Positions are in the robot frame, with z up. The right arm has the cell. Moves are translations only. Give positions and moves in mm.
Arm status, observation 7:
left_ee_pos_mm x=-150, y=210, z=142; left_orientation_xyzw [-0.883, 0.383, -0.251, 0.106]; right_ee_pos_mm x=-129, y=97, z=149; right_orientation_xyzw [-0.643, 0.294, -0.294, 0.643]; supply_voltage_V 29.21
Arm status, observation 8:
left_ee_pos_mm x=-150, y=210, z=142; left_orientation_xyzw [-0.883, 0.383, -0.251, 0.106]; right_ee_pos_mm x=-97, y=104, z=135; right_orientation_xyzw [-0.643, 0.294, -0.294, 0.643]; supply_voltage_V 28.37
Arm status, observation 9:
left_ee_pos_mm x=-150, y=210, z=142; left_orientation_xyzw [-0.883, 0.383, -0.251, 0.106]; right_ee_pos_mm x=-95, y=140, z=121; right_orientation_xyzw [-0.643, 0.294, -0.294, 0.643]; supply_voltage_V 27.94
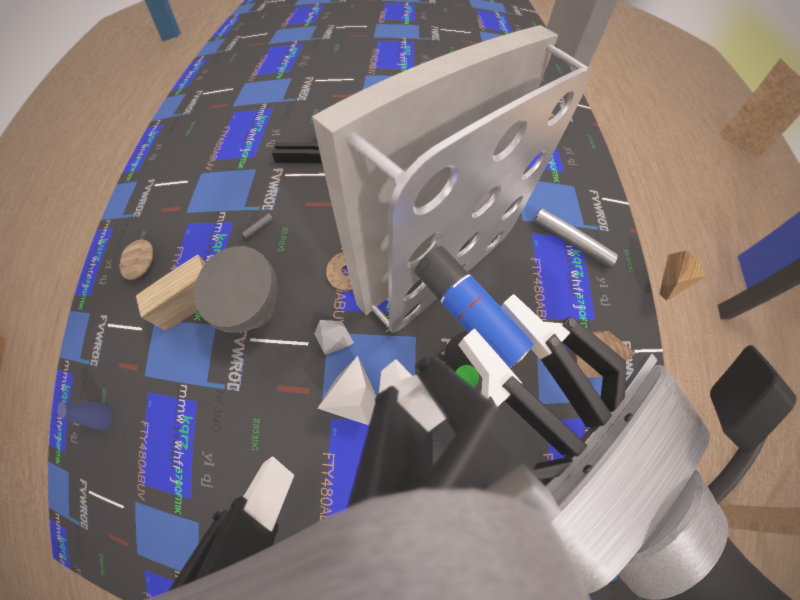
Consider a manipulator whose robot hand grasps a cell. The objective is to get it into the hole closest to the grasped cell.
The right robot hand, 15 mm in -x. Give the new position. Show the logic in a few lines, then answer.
Now at x=-95, y=140, z=121
Move by x=-15, y=0, z=0
x: -95 - 15 = -110
y: 140 + 0 = 140
z: 121 + 0 = 121
Final answer: x=-110, y=140, z=121
